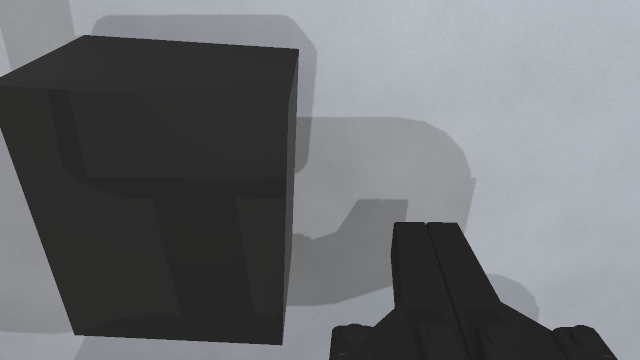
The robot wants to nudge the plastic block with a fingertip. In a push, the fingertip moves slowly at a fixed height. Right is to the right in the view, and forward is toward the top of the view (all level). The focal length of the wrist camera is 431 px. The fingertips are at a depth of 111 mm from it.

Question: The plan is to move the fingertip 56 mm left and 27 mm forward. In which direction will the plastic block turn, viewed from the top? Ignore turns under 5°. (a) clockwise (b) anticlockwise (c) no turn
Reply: b

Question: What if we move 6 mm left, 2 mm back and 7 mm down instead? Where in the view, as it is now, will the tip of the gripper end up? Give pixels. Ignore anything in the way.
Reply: (393, 229)

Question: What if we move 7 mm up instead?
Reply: (428, 257)

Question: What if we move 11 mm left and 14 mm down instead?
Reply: (375, 208)

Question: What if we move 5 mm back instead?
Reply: (421, 253)

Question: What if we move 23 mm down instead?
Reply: (408, 191)

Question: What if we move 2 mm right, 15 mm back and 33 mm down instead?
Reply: (404, 210)
